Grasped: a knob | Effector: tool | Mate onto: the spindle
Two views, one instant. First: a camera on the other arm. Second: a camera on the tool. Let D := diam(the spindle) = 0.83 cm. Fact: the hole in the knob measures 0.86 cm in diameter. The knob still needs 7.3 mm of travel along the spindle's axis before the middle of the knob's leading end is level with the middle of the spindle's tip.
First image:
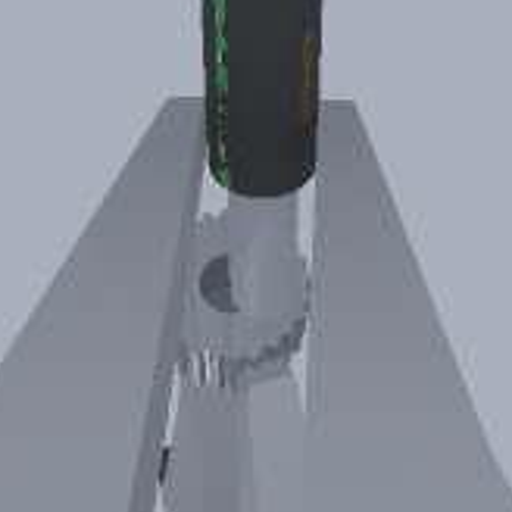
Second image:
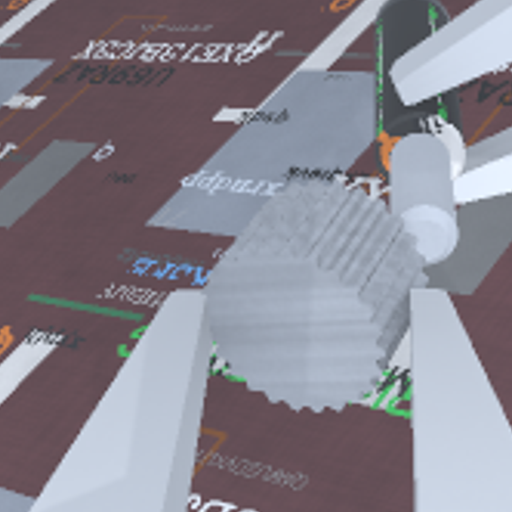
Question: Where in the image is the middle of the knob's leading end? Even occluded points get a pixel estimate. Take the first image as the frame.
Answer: (231, 283)
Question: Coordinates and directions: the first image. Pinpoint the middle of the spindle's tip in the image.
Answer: (263, 300)
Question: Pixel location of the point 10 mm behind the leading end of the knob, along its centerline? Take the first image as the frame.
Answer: (231, 307)
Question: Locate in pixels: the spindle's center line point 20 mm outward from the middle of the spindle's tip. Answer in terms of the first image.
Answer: (264, 394)
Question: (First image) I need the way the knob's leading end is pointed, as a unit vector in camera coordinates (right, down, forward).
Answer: [0.09, -0.42, -0.90]
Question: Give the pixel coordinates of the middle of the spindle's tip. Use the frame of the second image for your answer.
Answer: (424, 240)
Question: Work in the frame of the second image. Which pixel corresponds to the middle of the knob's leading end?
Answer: (339, 261)
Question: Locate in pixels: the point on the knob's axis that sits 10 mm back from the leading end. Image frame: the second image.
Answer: (307, 309)
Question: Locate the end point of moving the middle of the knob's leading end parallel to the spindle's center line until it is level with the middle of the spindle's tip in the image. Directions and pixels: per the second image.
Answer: (341, 232)
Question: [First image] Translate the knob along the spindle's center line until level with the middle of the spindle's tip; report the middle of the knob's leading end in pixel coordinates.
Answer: (230, 246)
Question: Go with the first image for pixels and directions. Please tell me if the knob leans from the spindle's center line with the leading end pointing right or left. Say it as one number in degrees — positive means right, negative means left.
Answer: +1
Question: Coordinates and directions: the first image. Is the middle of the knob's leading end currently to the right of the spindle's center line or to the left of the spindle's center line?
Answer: Left
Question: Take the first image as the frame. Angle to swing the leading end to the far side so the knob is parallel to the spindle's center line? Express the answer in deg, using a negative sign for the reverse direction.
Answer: +21
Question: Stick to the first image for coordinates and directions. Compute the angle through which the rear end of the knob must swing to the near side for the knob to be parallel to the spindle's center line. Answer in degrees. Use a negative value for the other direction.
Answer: +21
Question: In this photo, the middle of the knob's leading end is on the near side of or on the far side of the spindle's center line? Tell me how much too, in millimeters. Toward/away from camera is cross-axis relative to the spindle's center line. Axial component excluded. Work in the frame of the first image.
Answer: 9.4 mm to the far side
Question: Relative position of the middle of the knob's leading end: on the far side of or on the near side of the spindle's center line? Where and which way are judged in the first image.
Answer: Far side
